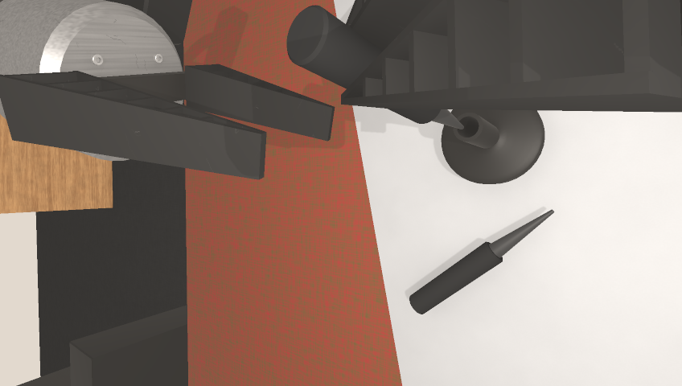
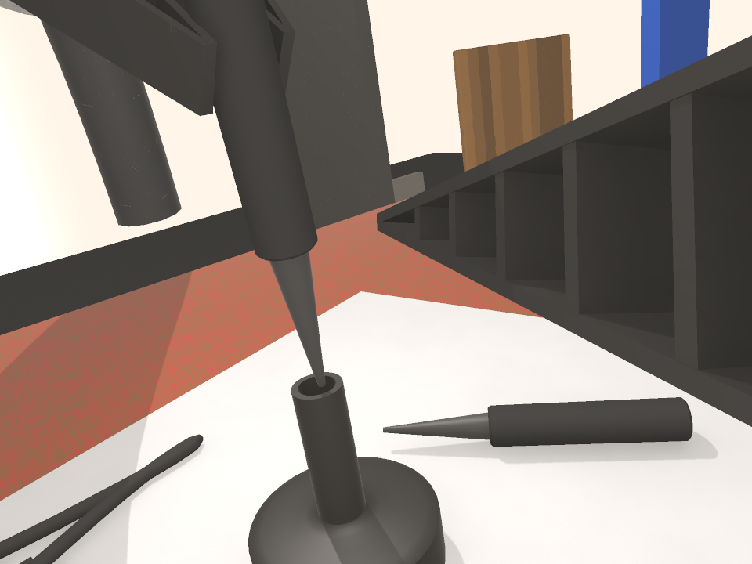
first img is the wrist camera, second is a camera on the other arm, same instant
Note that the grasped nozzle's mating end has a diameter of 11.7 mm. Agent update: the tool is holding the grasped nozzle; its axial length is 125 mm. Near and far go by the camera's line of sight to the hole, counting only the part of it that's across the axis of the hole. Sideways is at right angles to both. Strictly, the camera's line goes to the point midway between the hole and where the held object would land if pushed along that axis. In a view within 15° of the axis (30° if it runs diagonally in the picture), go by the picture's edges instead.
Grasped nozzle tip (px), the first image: (462, 127)
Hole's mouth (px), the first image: (467, 127)
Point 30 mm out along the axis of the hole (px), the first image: (451, 118)
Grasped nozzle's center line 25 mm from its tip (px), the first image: (444, 117)
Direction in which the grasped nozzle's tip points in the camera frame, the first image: [0.64, 0.07, 0.77]
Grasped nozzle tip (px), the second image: (321, 384)
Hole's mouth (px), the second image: (316, 385)
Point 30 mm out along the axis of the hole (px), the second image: (298, 297)
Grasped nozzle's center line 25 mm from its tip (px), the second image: (304, 315)
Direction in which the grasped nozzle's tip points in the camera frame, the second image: [0.16, 0.88, 0.45]
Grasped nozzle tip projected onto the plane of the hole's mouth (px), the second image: (322, 387)
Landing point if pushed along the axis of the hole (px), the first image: (462, 127)
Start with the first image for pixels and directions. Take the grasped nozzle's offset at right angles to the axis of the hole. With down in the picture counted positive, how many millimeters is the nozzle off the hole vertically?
1.6 mm
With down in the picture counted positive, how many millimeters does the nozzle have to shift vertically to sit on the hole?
-1.6 mm
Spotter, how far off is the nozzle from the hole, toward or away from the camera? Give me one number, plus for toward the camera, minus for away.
-2.4 mm
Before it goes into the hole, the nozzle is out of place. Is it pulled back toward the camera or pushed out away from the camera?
Pushed out
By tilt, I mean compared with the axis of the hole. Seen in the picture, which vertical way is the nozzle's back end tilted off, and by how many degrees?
Up, 2°
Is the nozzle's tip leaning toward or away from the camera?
It's leaning toward the camera.
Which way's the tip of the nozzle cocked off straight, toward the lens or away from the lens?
Toward
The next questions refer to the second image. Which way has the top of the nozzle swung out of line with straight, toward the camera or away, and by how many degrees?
Toward the camera, 7°
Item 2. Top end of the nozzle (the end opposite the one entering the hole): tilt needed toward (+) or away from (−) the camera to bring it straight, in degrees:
-7°
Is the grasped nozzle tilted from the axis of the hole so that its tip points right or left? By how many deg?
2° right
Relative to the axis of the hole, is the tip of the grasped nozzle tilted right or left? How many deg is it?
2° right
